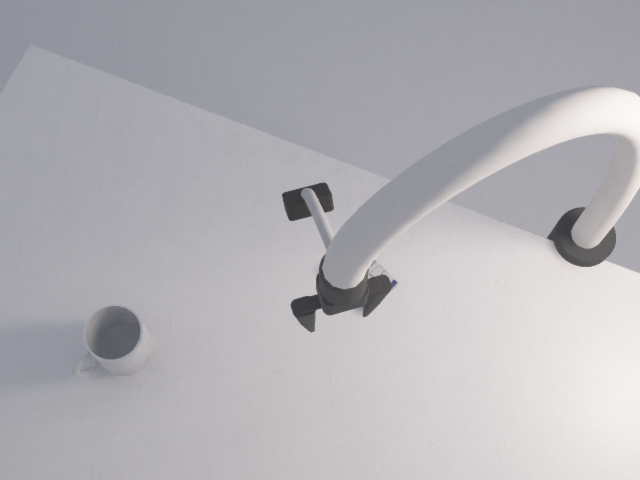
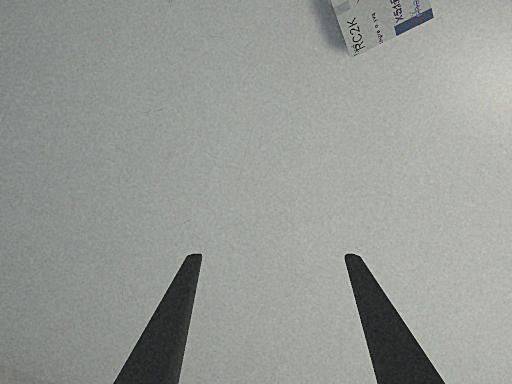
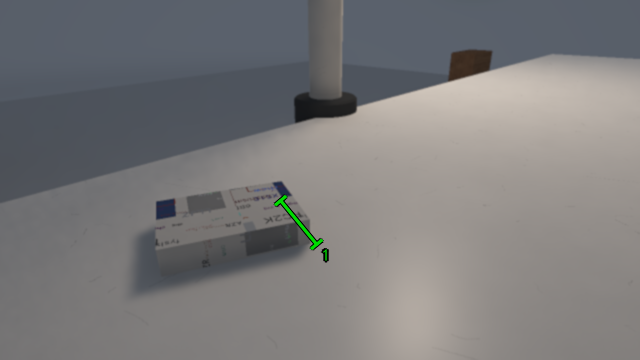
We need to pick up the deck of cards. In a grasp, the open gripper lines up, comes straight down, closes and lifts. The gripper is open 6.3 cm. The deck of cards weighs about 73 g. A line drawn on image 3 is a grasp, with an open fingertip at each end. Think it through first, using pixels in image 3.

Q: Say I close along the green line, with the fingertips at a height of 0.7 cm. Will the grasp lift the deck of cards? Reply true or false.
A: Open fingertips: (280, 200) and (316, 244)
Way in: a finger hits the deck of cards at (279, 184).
Answer: false
